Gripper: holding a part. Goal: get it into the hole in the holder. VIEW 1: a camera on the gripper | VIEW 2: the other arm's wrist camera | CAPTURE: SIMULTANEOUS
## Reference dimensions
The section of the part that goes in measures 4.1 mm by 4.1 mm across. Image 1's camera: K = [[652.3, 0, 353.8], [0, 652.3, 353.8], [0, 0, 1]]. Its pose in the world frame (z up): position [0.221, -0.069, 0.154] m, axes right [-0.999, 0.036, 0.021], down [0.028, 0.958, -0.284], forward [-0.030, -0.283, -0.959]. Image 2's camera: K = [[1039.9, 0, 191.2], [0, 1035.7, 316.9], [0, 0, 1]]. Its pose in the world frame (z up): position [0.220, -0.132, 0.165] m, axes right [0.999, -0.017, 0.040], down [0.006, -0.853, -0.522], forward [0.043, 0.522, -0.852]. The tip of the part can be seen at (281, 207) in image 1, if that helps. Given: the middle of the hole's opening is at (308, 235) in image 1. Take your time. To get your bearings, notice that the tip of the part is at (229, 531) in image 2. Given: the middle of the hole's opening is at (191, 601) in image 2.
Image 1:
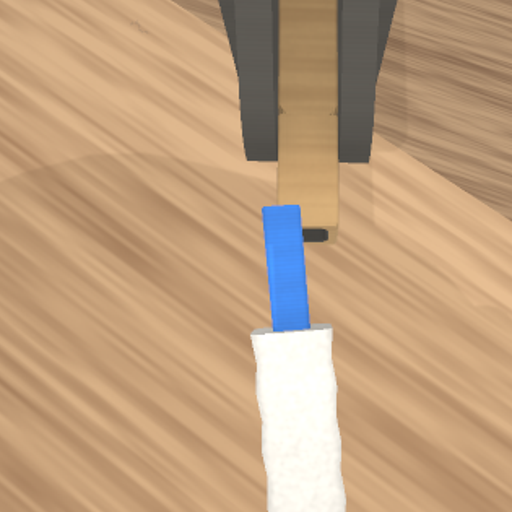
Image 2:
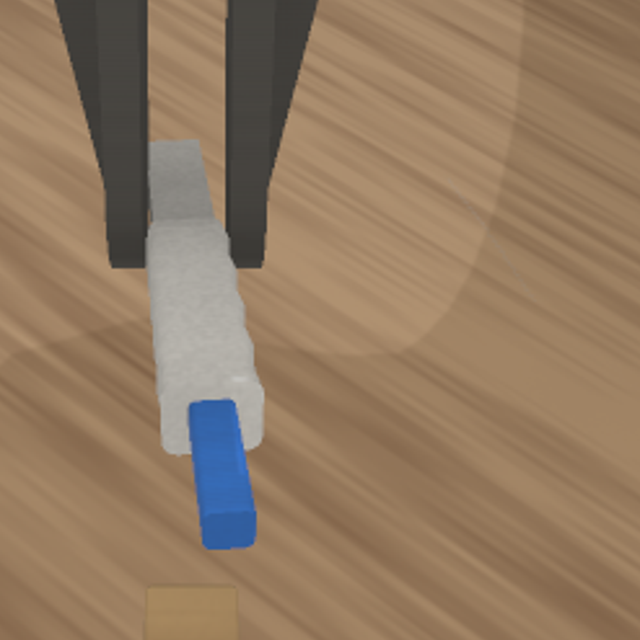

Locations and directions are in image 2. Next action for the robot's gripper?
Tilt the part's back end 5 deg right and 17 deg to the near side, pivoting on its tip. Shift the part 3.0 mm left and 11.0 mm to the far side. Then guide it straight in.
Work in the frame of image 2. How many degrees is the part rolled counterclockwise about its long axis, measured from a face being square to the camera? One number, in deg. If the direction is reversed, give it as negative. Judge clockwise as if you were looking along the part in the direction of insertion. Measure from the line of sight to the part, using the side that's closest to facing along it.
7
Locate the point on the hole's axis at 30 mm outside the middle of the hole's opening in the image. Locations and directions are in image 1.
(308, 479)
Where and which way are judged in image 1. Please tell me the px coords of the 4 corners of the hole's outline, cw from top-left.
(288, 228), (327, 229), (326, 241), (290, 241)
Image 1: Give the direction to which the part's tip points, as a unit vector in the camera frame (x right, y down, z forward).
[-0.07, -0.99, -0.14]
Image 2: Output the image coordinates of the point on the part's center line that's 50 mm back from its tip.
(180, 213)
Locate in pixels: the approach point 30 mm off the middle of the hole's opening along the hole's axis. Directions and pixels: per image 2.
(191, 318)
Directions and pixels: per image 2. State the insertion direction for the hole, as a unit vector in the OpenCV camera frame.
[0.00, 0.78, -0.62]
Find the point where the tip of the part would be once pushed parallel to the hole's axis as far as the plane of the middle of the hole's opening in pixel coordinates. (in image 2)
(229, 541)
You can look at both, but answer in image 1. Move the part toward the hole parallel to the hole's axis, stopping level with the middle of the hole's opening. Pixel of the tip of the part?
(281, 199)
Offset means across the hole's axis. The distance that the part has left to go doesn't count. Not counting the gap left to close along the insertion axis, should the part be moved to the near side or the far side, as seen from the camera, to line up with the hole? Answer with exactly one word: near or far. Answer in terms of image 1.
far
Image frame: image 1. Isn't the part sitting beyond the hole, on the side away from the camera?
No
